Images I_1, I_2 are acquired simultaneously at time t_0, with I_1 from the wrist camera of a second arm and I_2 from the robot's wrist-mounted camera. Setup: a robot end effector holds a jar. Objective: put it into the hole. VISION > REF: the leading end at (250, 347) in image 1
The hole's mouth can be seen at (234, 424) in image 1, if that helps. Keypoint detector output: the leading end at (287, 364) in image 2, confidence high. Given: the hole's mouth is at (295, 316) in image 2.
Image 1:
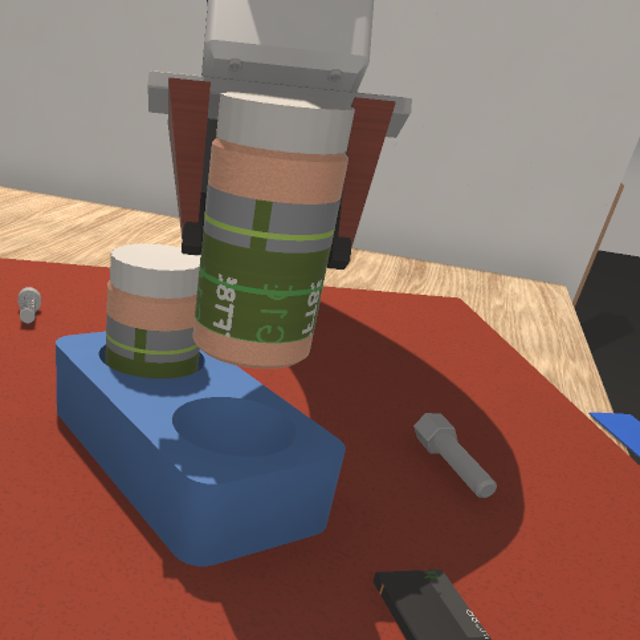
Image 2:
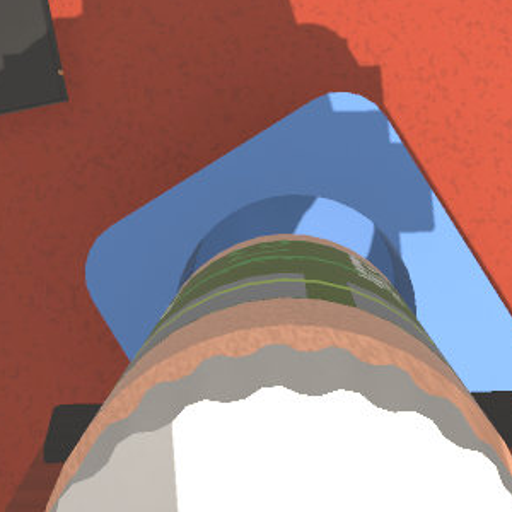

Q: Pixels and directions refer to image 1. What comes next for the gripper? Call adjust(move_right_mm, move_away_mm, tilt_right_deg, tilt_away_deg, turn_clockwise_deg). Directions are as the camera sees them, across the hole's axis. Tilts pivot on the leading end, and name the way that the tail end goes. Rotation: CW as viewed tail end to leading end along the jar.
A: adjust(-1.8, -0.9, 0, 0, 0)
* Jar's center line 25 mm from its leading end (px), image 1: (260, 281)
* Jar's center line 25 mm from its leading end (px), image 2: (288, 414)
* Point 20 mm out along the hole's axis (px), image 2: (297, 340)
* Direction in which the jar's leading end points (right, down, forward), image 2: [-0.02, 0.03, 1.00]
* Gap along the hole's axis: 33.3 mm
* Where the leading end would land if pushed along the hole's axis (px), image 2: (286, 319)
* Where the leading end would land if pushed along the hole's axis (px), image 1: (238, 424)
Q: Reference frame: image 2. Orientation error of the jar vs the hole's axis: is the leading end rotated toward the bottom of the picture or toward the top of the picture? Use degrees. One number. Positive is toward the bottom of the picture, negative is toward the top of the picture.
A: 0
